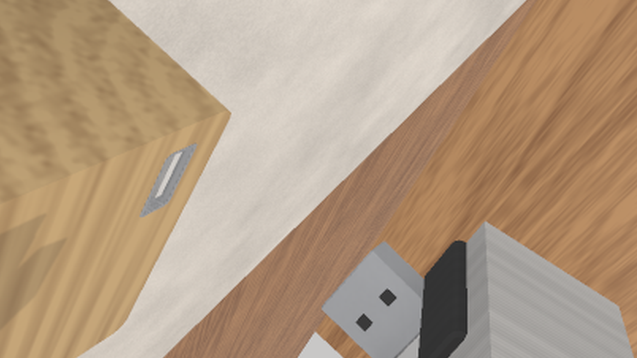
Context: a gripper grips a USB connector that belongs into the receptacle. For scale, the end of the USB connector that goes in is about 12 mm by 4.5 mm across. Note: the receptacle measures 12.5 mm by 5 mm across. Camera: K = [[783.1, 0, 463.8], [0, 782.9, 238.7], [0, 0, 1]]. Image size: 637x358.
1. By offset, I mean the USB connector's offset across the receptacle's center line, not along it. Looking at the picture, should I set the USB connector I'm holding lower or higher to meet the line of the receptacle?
lower

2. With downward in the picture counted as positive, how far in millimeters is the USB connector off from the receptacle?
-7.6 mm

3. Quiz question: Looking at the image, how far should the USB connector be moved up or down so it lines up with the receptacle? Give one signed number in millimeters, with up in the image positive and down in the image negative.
-7.6 mm

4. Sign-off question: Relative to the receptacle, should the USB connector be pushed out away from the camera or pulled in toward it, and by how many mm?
Out away from the camera, 7.7 mm

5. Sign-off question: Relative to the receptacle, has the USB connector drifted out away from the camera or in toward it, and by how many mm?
In toward the camera, 7.7 mm
